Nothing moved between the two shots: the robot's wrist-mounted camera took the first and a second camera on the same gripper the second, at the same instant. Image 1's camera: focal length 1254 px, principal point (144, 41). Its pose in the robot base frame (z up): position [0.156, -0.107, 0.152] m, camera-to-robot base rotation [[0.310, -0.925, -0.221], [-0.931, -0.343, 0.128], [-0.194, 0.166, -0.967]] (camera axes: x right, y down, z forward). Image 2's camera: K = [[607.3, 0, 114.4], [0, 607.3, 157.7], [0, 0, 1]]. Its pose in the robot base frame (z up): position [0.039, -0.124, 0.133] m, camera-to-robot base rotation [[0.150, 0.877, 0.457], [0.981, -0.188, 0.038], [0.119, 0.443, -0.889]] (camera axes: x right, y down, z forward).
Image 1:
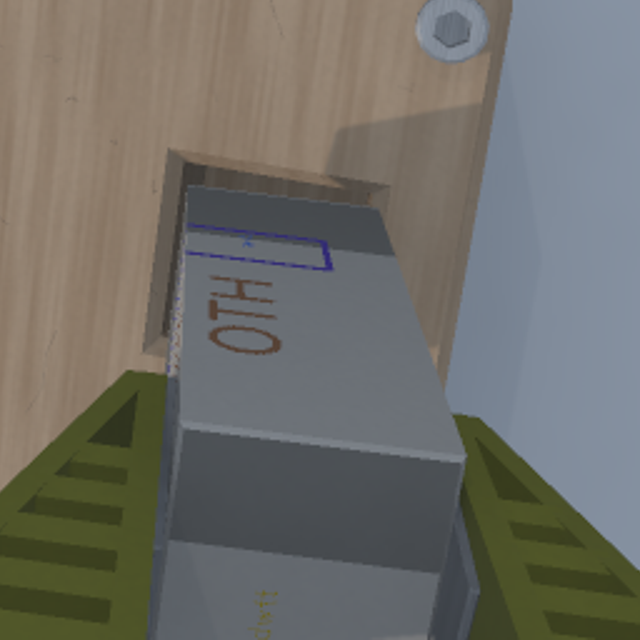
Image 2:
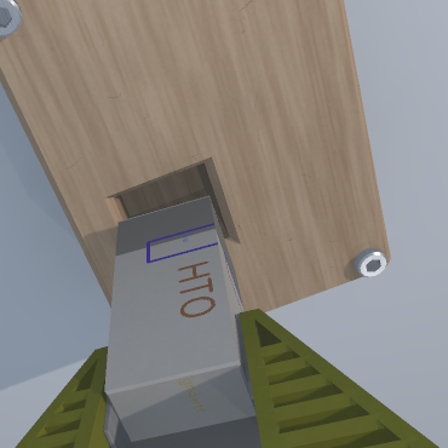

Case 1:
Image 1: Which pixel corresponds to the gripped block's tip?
(269, 282)
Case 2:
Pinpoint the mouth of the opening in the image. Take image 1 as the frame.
(262, 272)
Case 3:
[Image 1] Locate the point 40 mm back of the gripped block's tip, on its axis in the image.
(299, 538)
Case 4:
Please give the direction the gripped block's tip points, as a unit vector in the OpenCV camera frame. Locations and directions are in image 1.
[0.05, -0.25, 0.97]
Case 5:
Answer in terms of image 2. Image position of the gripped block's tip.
(177, 245)
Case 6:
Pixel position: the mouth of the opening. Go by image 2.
(174, 222)
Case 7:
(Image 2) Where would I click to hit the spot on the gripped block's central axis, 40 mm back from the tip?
(190, 409)
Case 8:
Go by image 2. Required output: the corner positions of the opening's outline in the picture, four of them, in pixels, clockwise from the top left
(114, 201), (206, 166), (231, 241), (145, 273)
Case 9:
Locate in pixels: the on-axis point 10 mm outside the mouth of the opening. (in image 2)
(185, 250)
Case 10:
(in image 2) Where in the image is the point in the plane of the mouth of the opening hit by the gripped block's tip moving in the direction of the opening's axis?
(171, 229)
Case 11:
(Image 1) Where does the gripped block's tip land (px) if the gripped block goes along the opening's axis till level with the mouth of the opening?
(275, 261)
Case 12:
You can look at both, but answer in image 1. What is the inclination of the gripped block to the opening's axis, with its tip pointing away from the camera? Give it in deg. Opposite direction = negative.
-2.3
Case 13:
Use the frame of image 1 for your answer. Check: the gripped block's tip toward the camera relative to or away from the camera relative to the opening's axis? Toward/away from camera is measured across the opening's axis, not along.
toward
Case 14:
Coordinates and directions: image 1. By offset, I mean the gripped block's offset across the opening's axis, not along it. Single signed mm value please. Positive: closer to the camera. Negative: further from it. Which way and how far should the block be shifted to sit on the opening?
-2
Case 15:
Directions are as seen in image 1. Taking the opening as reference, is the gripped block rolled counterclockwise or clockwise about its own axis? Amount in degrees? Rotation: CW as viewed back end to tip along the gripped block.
0.0 degrees
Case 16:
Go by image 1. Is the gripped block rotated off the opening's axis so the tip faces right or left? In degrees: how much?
left, 9.3 degrees
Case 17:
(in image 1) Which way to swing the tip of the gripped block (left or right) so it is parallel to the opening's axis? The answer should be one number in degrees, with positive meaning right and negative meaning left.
9.3
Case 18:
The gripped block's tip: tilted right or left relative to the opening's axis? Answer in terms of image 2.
right
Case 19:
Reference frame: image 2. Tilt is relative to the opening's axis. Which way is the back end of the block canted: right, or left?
It's canted left.
